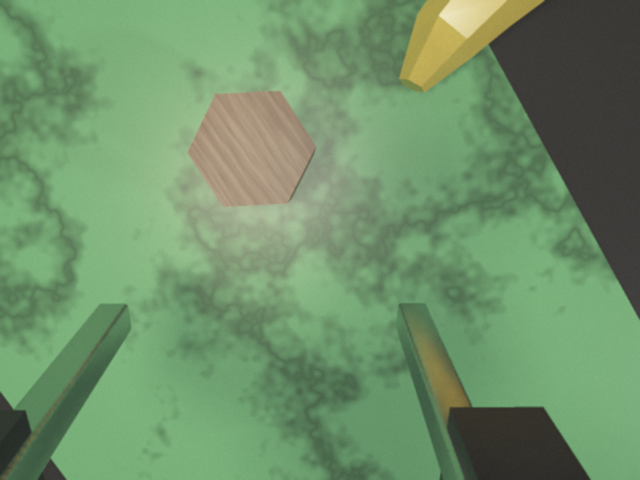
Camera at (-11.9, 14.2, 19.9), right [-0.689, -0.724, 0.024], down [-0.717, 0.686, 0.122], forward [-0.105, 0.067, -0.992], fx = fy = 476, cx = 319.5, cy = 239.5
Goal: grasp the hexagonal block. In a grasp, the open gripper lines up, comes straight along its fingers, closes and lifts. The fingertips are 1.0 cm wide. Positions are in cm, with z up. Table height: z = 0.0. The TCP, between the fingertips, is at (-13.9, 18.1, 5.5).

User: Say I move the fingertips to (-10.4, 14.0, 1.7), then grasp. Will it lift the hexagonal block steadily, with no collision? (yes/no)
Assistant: yes

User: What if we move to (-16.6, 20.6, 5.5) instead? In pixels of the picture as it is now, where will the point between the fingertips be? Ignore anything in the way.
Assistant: (267, 426)

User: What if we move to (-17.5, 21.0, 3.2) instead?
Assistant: (280, 419)
